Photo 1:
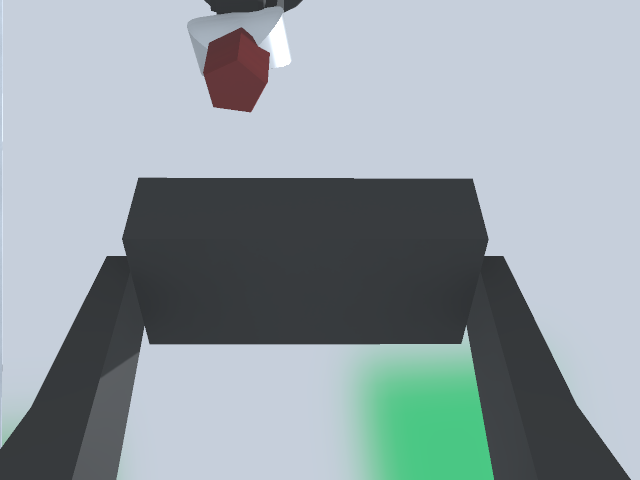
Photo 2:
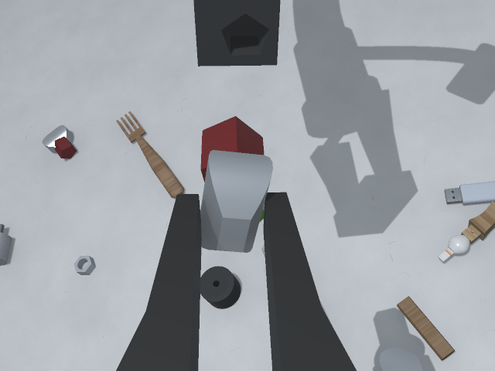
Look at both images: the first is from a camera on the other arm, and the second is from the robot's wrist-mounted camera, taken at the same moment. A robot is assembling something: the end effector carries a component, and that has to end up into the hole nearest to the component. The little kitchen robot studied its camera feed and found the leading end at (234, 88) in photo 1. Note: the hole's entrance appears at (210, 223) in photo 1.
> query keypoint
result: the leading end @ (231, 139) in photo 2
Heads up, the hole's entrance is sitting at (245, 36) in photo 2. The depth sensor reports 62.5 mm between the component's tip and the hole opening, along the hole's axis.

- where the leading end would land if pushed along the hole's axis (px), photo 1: (213, 243)
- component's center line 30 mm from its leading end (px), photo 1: (241, 36)

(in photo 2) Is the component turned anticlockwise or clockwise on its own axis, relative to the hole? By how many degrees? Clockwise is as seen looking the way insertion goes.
clockwise, 9°

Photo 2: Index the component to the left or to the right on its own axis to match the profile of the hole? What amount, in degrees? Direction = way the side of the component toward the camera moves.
left, 9°
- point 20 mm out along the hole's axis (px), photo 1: (218, 164)
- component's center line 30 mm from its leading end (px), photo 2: (232, 212)

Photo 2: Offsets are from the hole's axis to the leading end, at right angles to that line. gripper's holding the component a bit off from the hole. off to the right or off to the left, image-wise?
to the left
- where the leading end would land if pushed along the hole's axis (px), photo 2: (229, 36)
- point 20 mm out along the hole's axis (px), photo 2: (247, 64)
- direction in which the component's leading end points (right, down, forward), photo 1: [0.01, 0.70, -0.71]

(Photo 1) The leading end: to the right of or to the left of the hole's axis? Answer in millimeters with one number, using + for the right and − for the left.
1

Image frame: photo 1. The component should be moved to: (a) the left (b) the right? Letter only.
a
